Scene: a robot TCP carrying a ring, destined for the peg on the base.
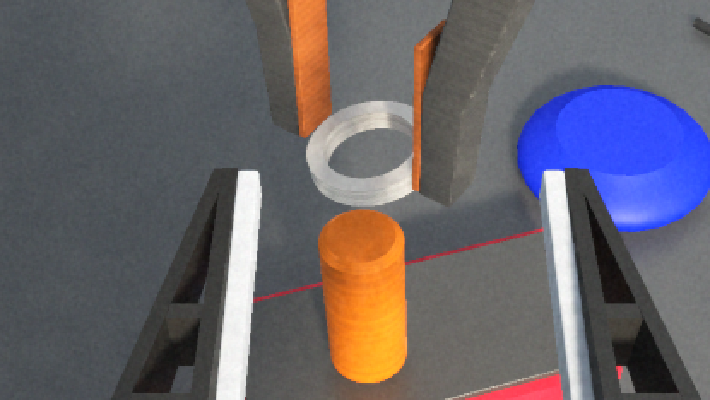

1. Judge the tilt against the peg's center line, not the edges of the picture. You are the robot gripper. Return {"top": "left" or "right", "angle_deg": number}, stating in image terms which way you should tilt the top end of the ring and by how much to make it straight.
{"top": "right", "angle_deg": 8}

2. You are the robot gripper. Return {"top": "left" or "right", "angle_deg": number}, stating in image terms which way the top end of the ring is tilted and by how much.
{"top": "left", "angle_deg": 8}

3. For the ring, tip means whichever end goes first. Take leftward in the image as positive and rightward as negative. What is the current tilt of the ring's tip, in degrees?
-8°

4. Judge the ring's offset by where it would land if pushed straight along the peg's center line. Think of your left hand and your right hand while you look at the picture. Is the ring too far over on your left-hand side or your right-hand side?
It's too far over on the right-hand side.

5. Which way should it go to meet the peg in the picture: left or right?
Left

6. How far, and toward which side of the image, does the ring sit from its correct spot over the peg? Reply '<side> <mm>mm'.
right 3.9mm

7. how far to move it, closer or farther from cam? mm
closer, 4.4 mm
